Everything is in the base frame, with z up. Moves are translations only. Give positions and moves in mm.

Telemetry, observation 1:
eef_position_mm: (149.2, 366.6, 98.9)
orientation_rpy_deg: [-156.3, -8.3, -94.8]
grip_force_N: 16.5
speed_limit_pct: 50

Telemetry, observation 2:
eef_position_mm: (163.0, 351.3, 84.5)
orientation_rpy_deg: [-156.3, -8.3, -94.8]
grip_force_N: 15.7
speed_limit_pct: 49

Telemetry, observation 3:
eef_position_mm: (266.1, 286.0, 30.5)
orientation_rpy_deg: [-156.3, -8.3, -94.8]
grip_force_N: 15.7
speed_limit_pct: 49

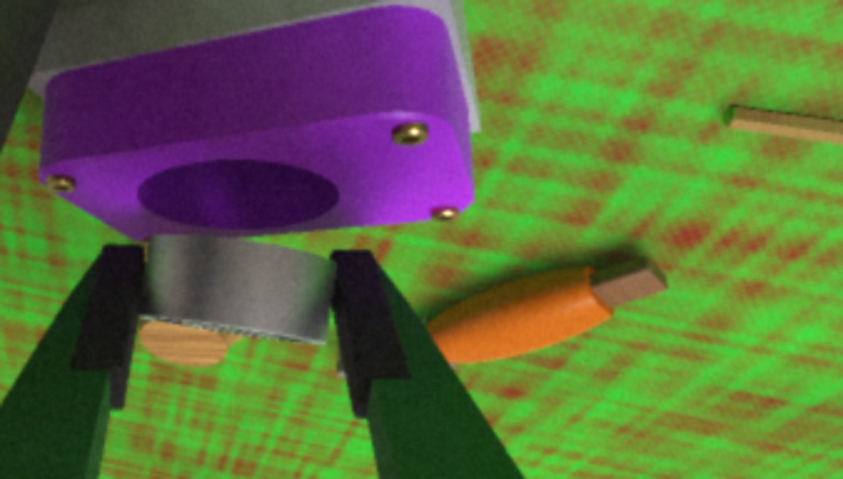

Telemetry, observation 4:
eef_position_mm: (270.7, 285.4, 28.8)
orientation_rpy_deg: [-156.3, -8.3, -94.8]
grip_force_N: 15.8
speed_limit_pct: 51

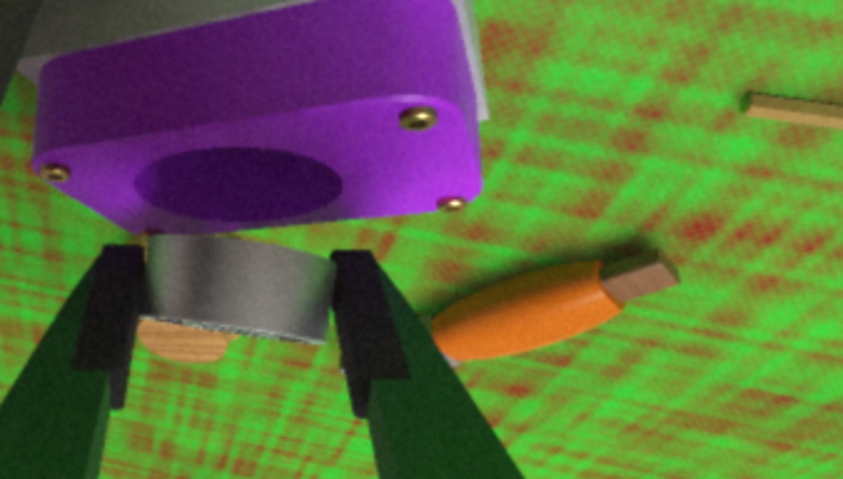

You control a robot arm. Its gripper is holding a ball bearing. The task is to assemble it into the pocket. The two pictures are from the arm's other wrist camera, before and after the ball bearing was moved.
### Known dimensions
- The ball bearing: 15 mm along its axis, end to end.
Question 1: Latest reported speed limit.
51%
